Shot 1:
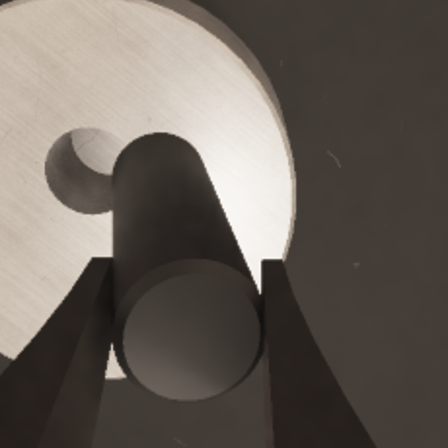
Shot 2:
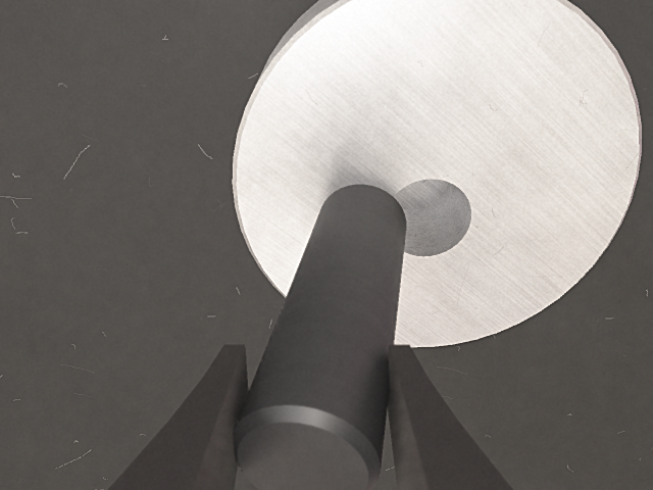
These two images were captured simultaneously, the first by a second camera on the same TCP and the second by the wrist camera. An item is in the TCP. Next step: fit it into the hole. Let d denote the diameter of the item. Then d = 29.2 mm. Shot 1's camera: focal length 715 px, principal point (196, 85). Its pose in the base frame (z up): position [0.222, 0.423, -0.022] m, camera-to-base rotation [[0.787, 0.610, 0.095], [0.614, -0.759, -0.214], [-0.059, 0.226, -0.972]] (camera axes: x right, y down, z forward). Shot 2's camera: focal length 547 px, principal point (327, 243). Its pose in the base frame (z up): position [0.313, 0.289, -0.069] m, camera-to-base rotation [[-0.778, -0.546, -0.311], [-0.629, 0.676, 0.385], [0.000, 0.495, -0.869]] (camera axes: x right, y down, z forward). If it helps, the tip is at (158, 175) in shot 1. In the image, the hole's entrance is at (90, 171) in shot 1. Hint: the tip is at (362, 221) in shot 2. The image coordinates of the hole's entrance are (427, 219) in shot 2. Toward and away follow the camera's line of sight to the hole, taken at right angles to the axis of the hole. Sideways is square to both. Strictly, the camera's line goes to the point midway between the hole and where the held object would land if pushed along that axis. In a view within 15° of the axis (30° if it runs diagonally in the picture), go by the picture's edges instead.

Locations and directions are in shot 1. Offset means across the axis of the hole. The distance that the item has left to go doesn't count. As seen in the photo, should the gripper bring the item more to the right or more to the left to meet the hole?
It should bring it more to the left.
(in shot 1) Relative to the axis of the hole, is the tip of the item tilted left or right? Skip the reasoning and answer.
Left
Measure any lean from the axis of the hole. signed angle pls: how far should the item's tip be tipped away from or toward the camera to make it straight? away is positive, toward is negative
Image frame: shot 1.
-6.3°
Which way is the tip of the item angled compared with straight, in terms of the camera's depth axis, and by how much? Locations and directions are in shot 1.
Away from the camera, 6.3°
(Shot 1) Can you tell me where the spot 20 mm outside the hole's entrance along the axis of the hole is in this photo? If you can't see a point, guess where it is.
(76, 195)
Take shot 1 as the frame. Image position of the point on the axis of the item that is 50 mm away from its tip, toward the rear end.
(171, 239)
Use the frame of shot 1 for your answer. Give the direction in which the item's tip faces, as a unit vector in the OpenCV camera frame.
[-0.12, -0.19, 0.98]
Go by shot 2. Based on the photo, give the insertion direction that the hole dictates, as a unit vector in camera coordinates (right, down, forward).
[0.00, -0.49, 0.87]
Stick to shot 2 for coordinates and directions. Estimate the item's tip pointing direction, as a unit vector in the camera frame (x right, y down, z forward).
[0.17, -0.52, 0.84]
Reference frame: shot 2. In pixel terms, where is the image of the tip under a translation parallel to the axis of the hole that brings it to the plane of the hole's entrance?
(362, 218)
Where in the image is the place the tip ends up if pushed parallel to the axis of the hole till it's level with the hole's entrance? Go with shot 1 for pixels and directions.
(159, 173)
